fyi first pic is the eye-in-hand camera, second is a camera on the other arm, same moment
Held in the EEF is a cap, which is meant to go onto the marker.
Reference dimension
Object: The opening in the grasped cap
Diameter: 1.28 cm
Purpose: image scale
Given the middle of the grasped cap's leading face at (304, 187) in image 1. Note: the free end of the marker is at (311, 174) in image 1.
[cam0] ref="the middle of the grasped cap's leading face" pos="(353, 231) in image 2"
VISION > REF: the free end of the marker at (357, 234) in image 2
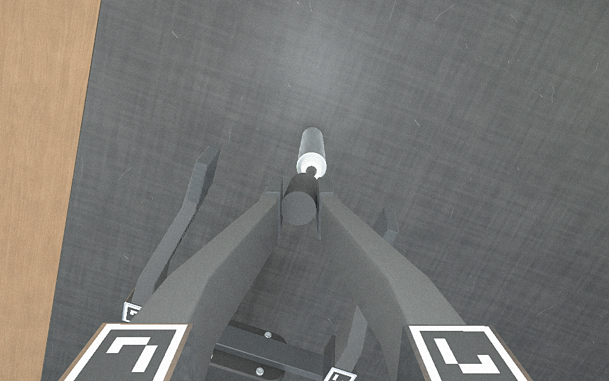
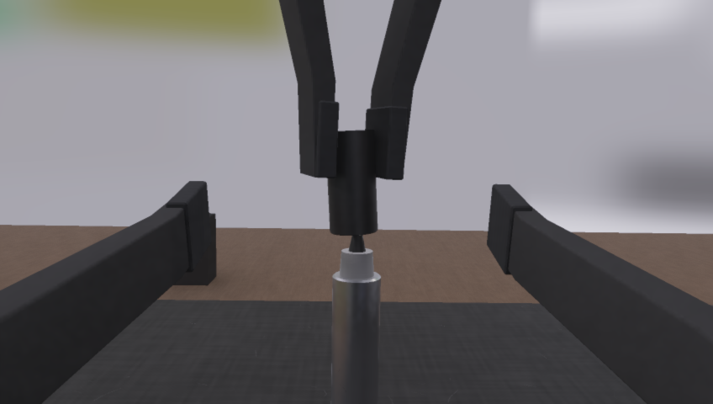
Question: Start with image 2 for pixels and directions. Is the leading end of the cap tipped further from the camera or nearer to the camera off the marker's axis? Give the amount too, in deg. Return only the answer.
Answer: 0°

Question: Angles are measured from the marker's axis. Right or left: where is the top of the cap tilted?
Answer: left

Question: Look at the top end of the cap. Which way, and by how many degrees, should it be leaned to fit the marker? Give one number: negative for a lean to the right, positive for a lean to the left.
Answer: -3°

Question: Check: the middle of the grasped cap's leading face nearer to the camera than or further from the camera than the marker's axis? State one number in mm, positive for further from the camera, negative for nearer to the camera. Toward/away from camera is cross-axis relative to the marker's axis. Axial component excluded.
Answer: -7.2

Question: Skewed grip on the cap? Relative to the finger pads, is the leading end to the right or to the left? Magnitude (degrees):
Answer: 5° right
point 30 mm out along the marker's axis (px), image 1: (310, 192)
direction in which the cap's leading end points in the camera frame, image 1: [0.08, -0.29, 0.95]
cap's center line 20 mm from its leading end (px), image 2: (351, 170)
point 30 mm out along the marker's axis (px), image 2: (358, 145)
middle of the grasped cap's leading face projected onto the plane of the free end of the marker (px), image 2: (353, 238)
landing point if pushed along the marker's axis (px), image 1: (304, 185)

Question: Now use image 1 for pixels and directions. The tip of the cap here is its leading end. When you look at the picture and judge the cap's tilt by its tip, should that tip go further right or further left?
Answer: The tip should go further left.

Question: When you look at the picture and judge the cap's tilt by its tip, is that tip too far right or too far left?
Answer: The tip is too far right.

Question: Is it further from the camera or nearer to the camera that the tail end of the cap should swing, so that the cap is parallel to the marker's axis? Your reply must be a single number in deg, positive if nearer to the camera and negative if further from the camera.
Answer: -1

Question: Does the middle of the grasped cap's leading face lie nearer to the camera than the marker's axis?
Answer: no

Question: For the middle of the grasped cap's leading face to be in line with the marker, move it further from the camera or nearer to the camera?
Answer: nearer
